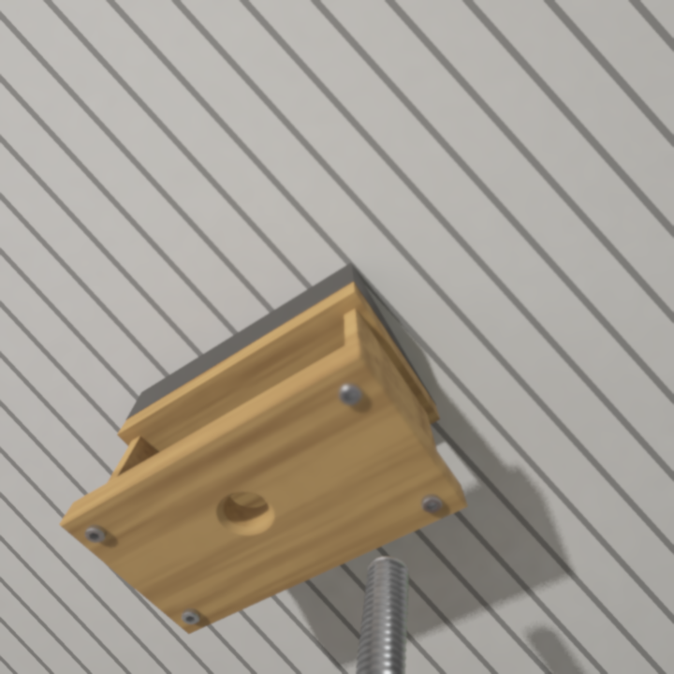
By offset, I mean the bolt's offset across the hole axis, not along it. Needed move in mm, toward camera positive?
4.6 mm

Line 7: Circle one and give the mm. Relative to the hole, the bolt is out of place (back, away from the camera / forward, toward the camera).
Back, away from the camera, 4.6 mm

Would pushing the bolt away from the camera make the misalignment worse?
Yes

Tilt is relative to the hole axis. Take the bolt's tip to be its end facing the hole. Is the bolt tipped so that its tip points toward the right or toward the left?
Its tip points toward the right.

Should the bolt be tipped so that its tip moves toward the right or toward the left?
Its tip should move toward the left.

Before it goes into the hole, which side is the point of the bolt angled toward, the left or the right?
It's angled toward the right.

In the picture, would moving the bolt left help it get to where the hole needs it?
Yes

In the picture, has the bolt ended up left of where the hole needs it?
No

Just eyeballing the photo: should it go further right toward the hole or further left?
It should go further left.
